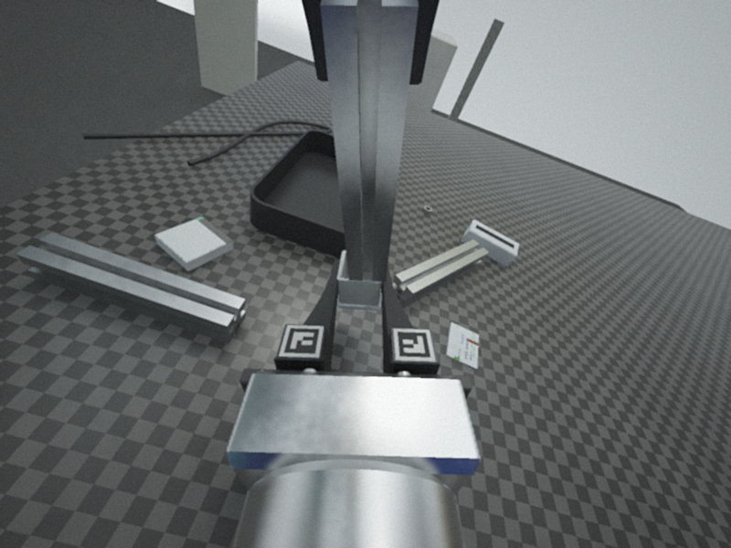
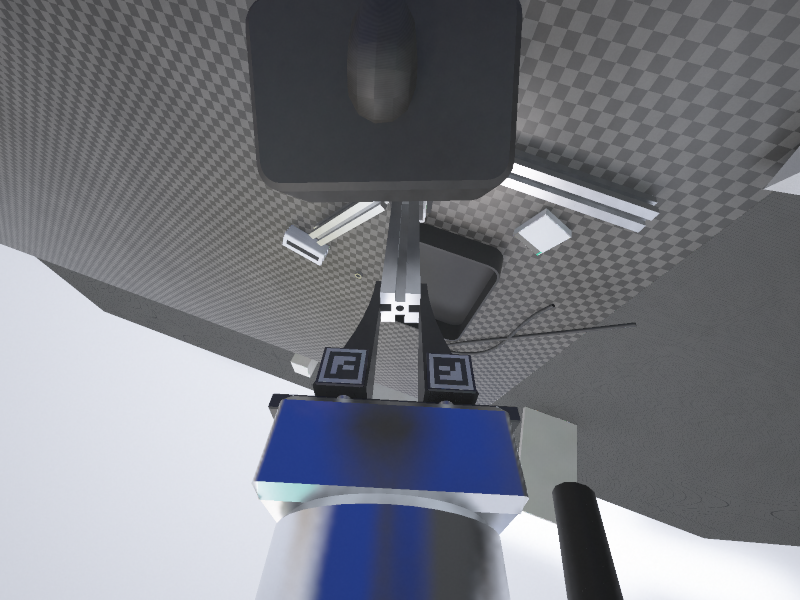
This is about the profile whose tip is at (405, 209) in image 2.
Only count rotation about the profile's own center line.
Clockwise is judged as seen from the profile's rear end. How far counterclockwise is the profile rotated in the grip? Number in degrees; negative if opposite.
1
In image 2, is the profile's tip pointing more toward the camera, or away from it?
away
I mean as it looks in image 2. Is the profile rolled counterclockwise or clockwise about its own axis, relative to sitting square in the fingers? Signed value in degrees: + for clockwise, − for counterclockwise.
-1
